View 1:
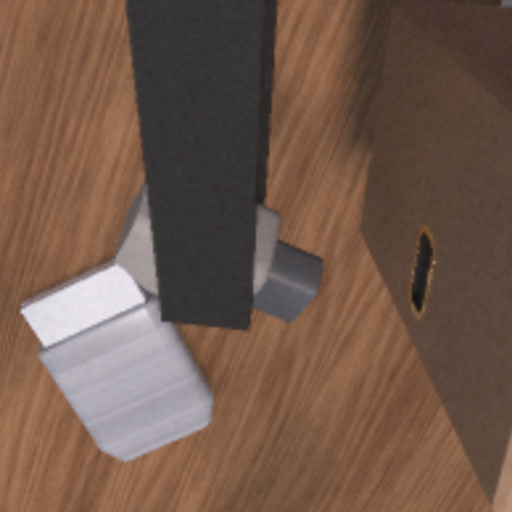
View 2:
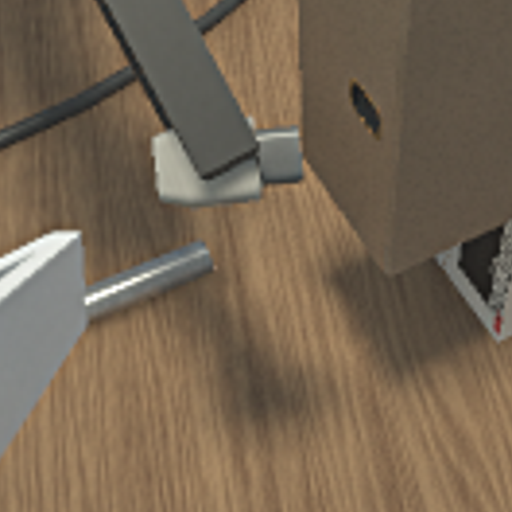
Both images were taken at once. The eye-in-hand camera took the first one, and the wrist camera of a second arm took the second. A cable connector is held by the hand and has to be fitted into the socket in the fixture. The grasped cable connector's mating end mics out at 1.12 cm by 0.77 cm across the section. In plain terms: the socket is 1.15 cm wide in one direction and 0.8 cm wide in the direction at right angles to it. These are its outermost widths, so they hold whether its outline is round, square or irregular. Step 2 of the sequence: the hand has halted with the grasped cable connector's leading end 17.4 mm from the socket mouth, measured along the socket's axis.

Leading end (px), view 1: (306, 291)
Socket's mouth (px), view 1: (421, 272)
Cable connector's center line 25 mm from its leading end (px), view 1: (153, 227)
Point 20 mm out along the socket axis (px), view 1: (292, 266)
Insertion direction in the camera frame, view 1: [0.99, 0.02, 0.14]
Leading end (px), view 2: (300, 153)
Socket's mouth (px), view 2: (365, 108)
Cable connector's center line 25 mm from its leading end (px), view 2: (175, 168)
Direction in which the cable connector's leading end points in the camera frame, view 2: [0.99, -0.12, 0.11]
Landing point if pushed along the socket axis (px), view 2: (375, 123)
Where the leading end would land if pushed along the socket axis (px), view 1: (416, 296)
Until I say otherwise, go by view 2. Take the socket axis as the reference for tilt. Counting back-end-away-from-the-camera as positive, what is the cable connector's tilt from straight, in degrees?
14 degrees
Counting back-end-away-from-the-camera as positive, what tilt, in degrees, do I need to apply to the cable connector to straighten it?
-14 degrees
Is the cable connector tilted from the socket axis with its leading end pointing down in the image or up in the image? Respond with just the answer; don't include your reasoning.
Down
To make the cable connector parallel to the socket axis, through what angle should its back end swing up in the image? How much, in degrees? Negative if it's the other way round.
-16
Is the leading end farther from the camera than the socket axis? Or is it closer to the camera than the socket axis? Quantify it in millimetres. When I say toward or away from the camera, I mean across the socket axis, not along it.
Closer, 2 mm
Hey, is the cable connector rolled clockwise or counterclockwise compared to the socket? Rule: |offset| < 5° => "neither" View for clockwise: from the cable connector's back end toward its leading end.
Clockwise
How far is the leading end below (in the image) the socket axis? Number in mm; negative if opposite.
3
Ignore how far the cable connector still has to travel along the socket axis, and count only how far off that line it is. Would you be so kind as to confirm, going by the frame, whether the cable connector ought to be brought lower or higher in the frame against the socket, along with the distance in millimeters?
Higher, 3 mm
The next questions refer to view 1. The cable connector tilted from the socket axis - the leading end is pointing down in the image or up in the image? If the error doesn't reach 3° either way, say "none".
Down
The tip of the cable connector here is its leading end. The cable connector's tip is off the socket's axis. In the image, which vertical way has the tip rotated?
Down
